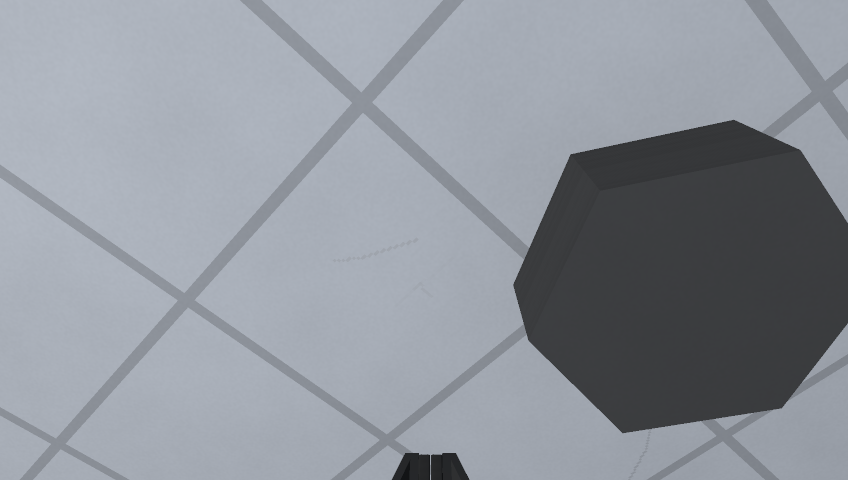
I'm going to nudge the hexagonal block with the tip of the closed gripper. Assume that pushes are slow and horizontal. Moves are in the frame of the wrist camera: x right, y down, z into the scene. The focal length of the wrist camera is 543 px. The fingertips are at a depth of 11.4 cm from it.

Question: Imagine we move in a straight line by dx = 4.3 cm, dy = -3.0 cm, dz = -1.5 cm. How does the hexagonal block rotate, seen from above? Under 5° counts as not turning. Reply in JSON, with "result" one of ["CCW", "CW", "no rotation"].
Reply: {"result": "CCW"}

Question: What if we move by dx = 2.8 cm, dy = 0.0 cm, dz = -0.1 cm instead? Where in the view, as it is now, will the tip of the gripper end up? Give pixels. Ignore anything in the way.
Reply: (564, 469)
